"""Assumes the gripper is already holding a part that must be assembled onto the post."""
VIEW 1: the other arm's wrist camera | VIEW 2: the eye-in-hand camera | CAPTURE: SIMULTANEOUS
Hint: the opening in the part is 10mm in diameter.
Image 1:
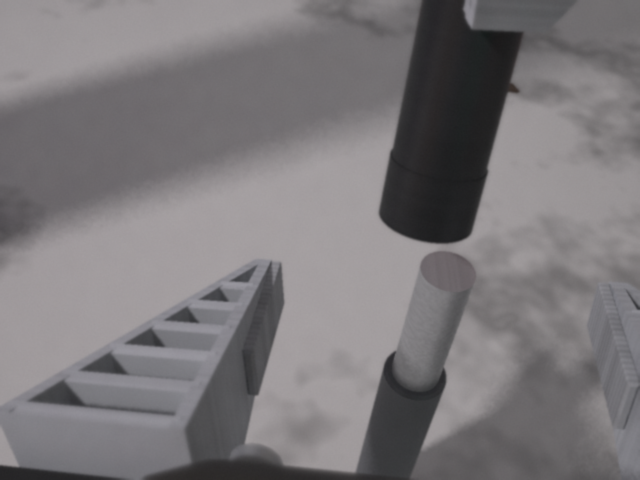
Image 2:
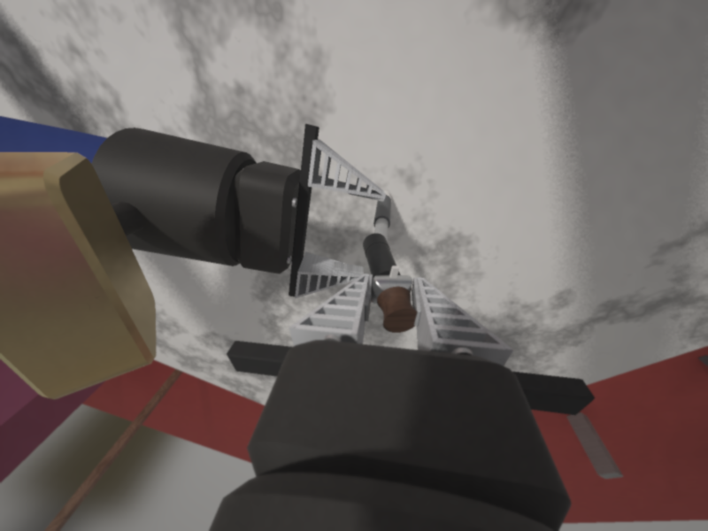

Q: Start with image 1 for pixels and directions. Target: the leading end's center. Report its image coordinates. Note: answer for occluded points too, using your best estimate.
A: (424, 221)
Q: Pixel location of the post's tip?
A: (448, 270)
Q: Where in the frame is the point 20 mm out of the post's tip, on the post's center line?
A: (478, 176)
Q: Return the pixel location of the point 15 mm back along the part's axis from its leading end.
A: (447, 124)
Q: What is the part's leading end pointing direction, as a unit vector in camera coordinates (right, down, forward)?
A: [-0.13, 0.87, 0.47]
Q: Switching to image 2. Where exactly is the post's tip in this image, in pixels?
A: (379, 242)
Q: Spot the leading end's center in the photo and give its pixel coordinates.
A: (374, 243)
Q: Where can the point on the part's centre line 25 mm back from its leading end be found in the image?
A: (384, 270)
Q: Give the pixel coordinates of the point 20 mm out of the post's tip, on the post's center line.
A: (378, 260)
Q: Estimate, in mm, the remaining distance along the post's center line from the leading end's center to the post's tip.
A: 13.4 mm
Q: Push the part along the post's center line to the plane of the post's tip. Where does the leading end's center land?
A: (376, 232)
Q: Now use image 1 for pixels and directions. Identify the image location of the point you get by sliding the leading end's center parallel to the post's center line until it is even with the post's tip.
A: (408, 283)
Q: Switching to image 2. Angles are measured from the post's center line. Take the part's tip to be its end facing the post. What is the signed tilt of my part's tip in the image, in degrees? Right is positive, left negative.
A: -15°
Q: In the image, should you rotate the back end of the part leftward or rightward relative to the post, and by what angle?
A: Leftward, 15°
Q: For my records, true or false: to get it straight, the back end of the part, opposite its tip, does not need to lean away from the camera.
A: True
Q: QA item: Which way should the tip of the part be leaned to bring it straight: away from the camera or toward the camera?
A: The tip should be leaned 3° away from the camera.
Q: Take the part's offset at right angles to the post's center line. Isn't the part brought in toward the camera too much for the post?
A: Yes
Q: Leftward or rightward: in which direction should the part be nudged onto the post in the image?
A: Rightward
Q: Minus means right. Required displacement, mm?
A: -3.2 mm
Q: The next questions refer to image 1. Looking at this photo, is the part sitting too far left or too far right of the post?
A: It's sitting too far left.
